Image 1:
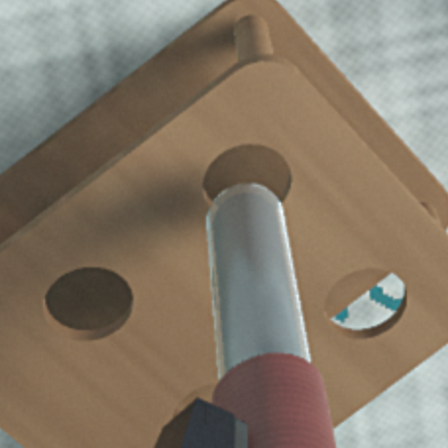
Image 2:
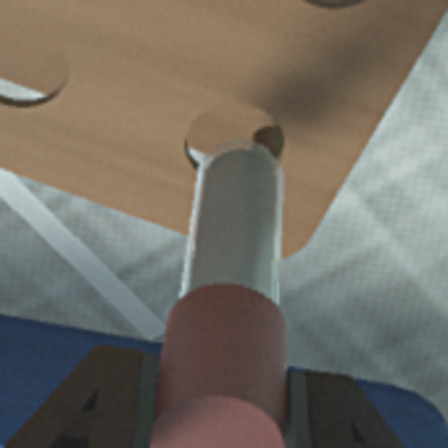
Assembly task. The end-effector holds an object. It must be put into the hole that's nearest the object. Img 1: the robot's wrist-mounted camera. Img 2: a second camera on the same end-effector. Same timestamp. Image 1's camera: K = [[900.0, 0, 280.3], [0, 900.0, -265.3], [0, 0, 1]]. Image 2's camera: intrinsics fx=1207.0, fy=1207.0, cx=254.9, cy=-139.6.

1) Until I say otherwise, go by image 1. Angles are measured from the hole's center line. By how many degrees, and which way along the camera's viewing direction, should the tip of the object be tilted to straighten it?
2° away from the camera
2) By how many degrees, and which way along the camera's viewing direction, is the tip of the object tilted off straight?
2° toward the camera
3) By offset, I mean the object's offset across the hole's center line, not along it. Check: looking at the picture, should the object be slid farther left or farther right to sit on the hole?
Farther right
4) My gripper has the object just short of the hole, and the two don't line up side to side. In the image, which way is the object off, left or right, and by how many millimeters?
Left, 0.9 mm
